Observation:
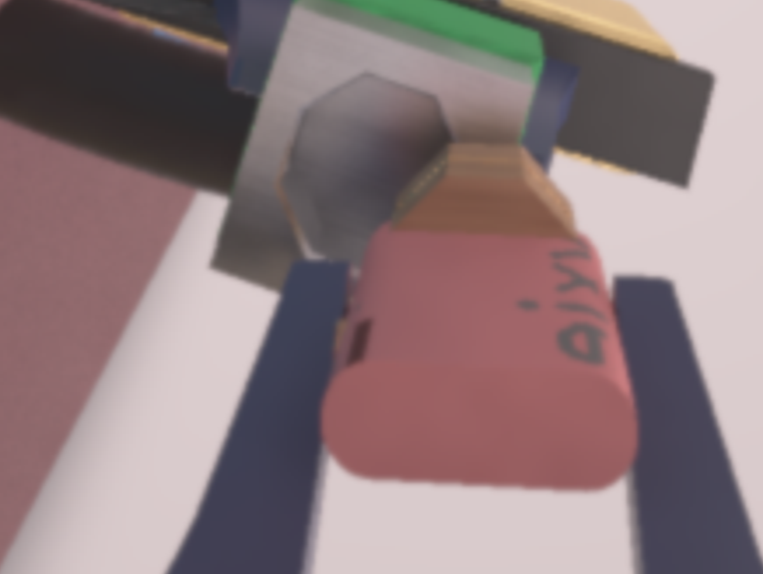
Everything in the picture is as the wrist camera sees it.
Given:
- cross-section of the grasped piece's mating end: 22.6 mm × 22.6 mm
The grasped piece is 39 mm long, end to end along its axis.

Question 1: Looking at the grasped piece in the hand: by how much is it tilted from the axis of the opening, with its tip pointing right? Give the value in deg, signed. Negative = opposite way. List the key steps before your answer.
Tip at (483, 233)
30 mm back along its center line: (480, 370)
If it were straight, that would be at (481, 365)
The difference has a component of 0.8 px left
At about 10.05 px/mm, that's 0.8 / 10.05 = 0.1 mm
Its rear end leans asin(0.1 / 30) = 0° that way
So: 0

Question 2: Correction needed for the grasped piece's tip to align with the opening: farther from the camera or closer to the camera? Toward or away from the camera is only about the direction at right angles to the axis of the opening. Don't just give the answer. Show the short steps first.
Tip at (483, 233), opening at (372, 176)
Gap along the axis ≈ 0.9 mm
Pushed straight in, it lands at (483, 230)
Its miss has a component of 33.1 px farther from the camera
Scale that way ≈ 8.2 px/mm
Offset = 33.1 / 8.2 = 4.0 mm
So: Closer

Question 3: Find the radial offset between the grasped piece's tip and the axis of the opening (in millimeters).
16.0
